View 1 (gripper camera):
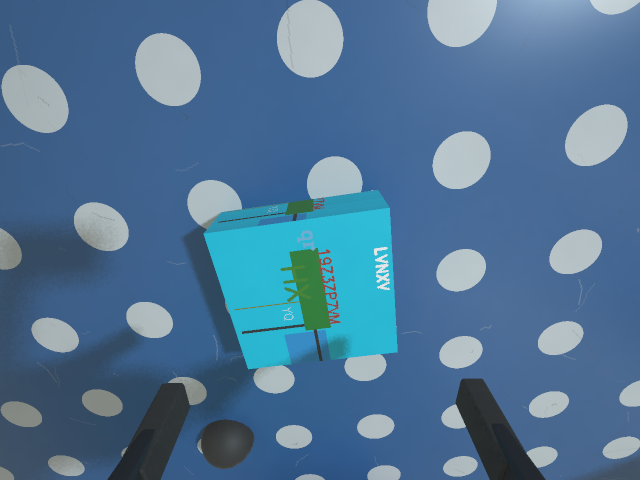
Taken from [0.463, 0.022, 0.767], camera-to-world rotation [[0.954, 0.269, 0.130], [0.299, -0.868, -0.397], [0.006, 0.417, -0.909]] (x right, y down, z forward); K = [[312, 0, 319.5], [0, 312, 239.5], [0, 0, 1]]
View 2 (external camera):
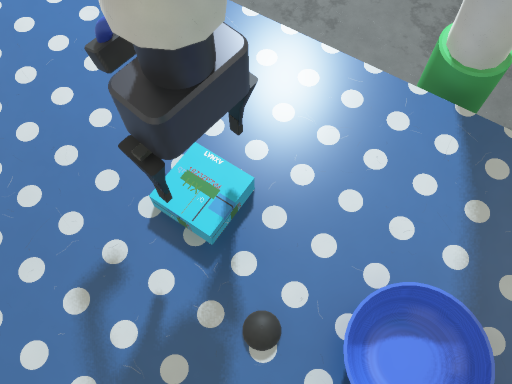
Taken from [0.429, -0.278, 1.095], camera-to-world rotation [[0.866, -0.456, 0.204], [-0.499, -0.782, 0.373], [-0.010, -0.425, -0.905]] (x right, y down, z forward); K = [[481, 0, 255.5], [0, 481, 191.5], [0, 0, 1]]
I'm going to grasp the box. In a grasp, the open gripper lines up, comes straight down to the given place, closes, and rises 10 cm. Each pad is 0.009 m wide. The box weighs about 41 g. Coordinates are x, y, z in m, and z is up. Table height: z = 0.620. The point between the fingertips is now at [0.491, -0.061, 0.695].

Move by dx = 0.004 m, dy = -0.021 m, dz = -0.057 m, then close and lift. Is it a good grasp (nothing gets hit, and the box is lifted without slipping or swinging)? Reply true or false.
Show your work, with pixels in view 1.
Open fingertips: [232, 329] and [401, 326]
Their height above the table: 0.019 m
Way in: clear.
The fingers overlap it by 0.008 m from their tips.
Width at the pads: 0.079 m
Once gripped, the pads press on it about 5° from head-on.
Weight: about 41 g
Center of mass: [310, 282], 0.025 m horizontally from the middle of where it's gripped
The pads can hold that.
Answer: true

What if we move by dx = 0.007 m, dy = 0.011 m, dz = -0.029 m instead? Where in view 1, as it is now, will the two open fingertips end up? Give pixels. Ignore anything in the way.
[236, 316] and [456, 313]

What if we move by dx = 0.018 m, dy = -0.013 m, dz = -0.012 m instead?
[243, 401] and [471, 397]

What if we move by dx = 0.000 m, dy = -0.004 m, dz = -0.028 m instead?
[212, 343] and [424, 340]
